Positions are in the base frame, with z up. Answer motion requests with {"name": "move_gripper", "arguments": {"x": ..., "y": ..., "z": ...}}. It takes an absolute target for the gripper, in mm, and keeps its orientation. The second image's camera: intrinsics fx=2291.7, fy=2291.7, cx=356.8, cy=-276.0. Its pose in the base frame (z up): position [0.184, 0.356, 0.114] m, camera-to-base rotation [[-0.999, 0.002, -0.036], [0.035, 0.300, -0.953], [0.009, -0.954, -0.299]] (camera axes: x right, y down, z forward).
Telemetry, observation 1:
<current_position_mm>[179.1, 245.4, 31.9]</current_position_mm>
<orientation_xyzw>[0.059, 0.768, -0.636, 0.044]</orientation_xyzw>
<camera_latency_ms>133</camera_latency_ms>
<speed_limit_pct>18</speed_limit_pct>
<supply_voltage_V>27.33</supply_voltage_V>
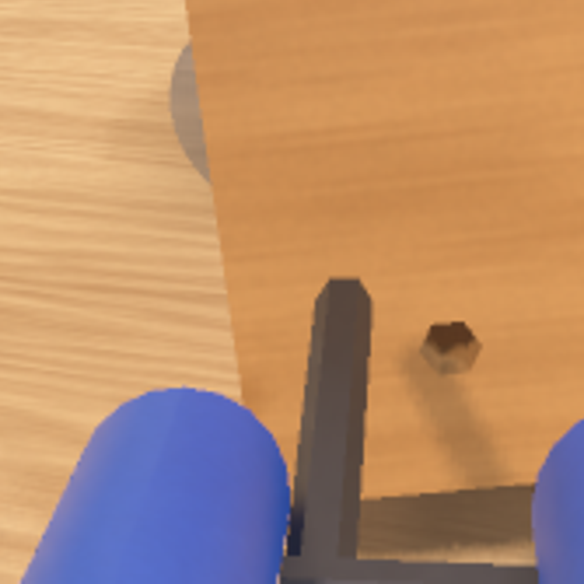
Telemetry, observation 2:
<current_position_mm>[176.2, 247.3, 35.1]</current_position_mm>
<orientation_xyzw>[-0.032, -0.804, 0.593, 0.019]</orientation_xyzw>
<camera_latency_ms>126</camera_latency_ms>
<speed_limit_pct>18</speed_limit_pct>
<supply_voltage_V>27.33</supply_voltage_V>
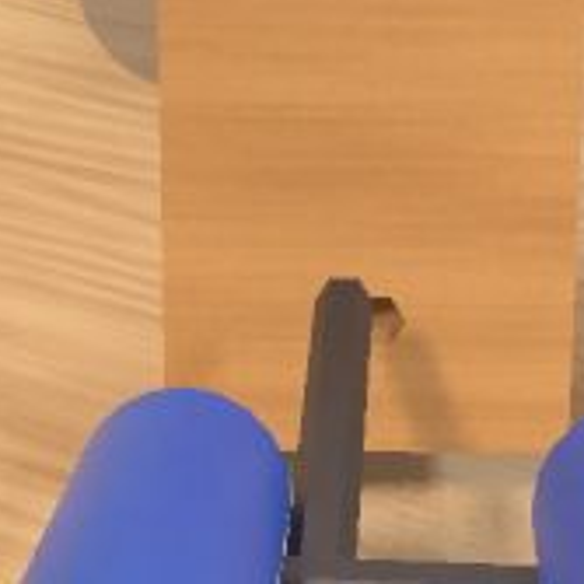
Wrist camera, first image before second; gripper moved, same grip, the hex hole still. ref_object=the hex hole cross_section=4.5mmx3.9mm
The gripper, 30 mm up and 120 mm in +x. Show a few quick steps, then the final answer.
Now at [176.2, 247.3, 35.1]
Move by [120.0, 0.0, 30.0]
x: 176.2 + 120.0 = 296.2
y: 247.3 + 0.0 = 247.3
z: 35.1 + 30.0 = 65.1
So: {"name": "move_gripper", "arguments": {"x": 296.2, "y": 247.3, "z": 65.1}}
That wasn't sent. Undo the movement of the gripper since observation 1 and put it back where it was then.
{"name": "move_gripper", "arguments": {"x": 179.1, "y": 245.4, "z": 31.9}}
